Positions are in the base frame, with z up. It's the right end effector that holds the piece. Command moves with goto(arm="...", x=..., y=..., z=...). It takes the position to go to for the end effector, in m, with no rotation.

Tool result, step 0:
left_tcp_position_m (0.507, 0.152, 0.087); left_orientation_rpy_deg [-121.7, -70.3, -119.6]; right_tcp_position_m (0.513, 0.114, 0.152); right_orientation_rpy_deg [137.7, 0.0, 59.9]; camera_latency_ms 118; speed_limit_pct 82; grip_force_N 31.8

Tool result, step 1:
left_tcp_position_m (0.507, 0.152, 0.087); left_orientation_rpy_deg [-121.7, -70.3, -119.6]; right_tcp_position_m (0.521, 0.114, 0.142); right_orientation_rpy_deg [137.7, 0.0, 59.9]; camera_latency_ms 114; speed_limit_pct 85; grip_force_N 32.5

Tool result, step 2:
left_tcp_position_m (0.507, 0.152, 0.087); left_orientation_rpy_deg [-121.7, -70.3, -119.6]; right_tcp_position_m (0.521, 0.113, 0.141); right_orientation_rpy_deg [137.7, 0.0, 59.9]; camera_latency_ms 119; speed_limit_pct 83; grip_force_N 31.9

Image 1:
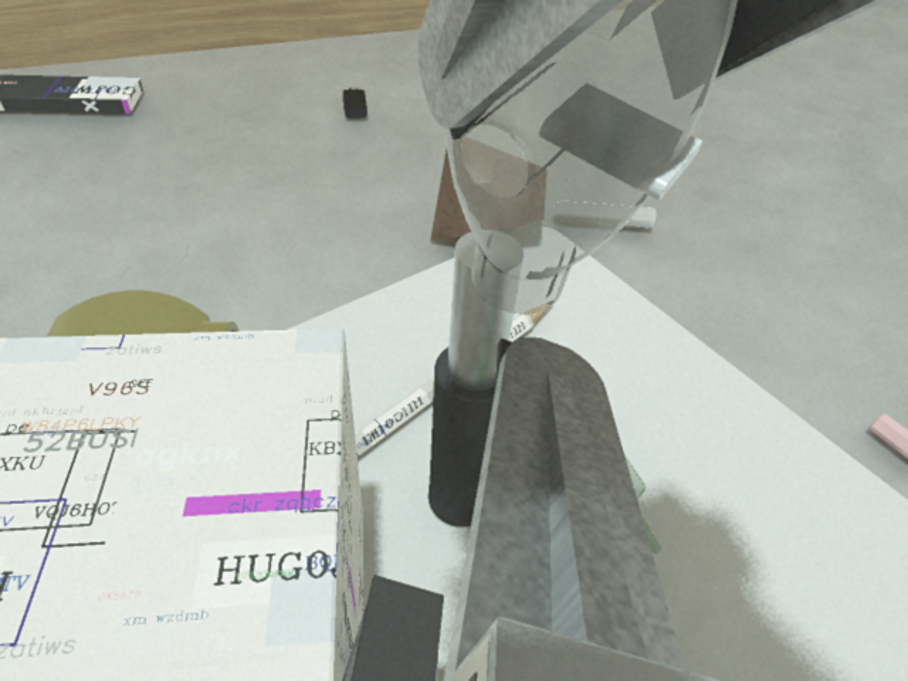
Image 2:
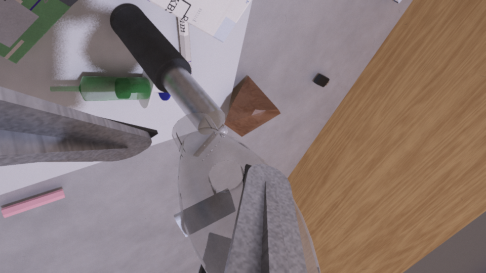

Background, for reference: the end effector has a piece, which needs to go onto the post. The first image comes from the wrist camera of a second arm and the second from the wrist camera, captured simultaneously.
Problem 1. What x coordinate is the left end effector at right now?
0.507
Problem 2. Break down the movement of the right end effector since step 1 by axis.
(0.000, -0.001, -0.001)
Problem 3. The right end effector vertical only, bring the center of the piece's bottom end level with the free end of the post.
goto(arm="right", x=0.521, y=0.113, z=0.139)
